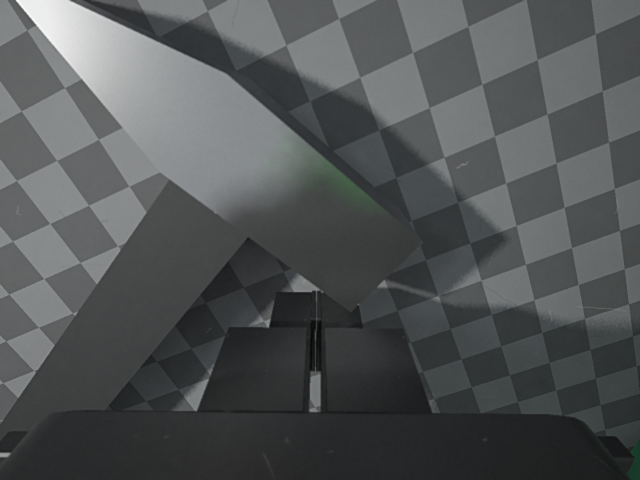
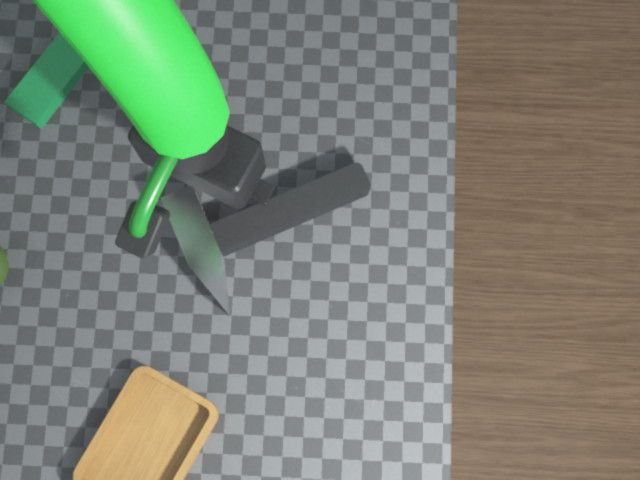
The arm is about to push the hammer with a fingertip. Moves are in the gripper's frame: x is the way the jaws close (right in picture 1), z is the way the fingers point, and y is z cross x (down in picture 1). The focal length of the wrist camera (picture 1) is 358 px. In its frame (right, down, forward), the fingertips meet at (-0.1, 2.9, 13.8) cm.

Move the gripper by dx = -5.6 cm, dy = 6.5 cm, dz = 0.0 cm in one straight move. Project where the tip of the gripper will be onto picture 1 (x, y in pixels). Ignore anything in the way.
(190, 434)

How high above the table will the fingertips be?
1.3 cm

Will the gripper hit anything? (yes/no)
no
